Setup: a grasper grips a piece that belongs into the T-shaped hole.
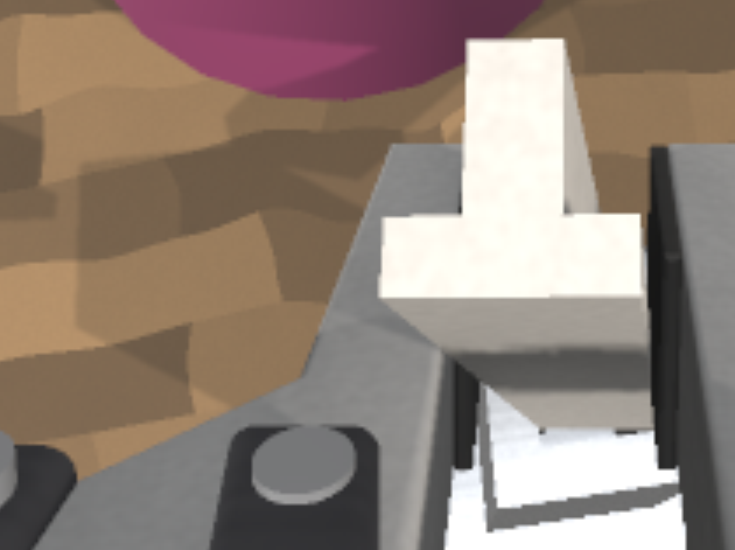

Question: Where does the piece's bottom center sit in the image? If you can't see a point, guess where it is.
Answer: [597, 365]
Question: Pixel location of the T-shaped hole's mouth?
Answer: [591, 375]
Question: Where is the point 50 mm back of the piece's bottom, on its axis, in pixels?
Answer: [566, 291]
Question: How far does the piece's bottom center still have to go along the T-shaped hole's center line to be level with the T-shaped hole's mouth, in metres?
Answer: Unclear when looking along the axis: roughly 0.0120 to 0.0300 m. A look from the side would settle it.
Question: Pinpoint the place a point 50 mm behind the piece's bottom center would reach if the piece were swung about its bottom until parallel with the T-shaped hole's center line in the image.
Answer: [661, 257]
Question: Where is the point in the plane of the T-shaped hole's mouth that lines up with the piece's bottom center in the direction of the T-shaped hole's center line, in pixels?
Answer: [581, 392]
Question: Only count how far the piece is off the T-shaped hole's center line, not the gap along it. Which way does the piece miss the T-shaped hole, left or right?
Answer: left
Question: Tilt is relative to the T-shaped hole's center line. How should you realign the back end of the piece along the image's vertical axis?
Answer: Tilt it up
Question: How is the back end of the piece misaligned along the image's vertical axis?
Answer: Tilted down
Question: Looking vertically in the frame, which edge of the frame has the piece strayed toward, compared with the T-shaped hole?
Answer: The bottom edge
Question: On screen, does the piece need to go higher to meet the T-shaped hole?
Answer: Yes
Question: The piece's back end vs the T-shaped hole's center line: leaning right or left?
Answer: left
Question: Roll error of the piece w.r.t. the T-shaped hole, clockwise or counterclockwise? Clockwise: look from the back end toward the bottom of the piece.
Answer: clockwise
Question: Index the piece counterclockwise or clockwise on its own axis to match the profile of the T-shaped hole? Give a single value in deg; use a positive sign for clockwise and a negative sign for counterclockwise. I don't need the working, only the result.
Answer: -8
